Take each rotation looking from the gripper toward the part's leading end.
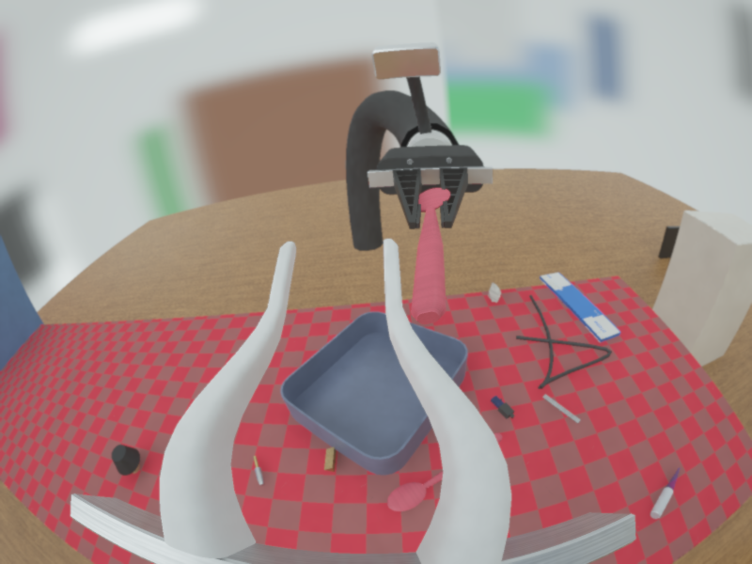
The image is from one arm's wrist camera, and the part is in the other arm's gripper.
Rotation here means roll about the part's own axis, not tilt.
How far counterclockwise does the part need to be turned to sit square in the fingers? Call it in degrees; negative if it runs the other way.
17
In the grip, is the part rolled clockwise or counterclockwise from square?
clockwise
